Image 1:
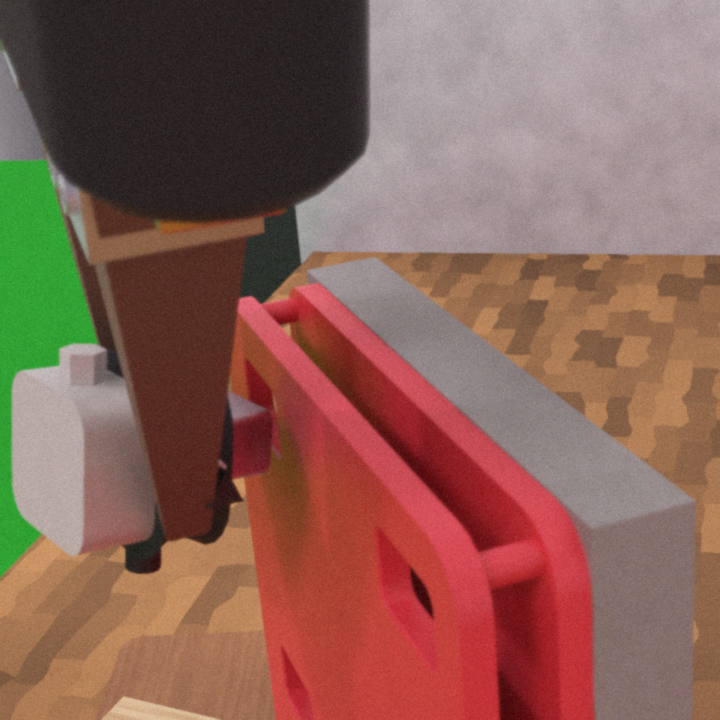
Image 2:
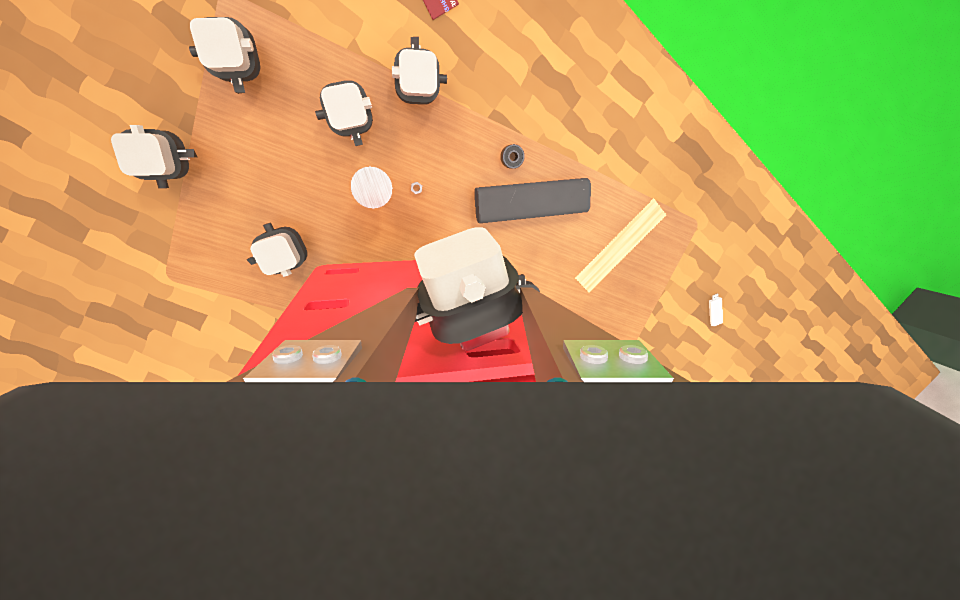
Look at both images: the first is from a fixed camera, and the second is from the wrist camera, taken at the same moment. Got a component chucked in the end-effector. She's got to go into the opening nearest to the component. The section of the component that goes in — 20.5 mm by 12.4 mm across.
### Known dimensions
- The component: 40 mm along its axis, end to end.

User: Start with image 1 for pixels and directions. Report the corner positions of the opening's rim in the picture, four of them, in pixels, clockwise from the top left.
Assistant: (243, 355), (274, 394), (282, 461), (251, 417)
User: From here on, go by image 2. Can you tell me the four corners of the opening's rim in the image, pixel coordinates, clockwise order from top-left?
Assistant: (462, 342), (512, 337), (522, 352), (468, 357)
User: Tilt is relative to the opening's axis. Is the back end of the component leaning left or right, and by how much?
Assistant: Left, 14°
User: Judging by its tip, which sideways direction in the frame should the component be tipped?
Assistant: Left
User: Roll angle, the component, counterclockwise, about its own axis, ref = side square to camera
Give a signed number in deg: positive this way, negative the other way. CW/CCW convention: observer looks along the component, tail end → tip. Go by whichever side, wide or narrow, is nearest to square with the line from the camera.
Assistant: 5
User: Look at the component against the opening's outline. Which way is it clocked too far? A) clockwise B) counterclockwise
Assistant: B
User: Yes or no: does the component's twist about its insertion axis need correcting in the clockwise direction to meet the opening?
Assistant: Yes
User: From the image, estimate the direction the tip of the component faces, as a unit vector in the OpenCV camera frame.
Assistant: [0.25, 0.79, 0.55]
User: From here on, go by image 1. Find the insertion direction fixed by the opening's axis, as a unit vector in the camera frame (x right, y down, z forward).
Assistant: [0.94, -0.20, 0.28]
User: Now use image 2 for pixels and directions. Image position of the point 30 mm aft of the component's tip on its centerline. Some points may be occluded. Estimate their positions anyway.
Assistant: (463, 274)
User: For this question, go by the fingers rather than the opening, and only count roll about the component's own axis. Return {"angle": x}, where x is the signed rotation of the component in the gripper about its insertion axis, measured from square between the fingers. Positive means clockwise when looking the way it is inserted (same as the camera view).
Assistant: {"angle": -16}
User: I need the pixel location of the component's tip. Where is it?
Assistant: (483, 334)
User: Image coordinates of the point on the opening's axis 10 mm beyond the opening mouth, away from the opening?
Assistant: (491, 324)
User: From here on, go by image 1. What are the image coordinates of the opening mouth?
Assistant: (262, 406)
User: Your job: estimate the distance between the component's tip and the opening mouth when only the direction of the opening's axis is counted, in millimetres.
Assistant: 5 mm
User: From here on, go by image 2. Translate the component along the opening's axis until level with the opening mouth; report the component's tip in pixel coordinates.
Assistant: (483, 345)
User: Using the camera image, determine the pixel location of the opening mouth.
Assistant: (491, 347)
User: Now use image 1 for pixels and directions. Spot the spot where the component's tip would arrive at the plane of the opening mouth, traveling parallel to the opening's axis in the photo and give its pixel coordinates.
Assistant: (267, 422)
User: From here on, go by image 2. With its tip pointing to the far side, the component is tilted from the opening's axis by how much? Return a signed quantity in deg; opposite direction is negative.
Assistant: 15
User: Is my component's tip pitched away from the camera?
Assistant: Yes.
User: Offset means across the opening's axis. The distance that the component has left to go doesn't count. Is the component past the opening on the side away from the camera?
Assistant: Yes
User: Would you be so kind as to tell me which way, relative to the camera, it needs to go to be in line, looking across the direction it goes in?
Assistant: Toward the camera
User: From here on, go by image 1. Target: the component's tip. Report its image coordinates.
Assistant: (242, 428)
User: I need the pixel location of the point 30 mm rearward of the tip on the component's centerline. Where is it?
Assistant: (98, 452)
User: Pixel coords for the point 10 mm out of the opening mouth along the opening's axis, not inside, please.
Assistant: (211, 418)
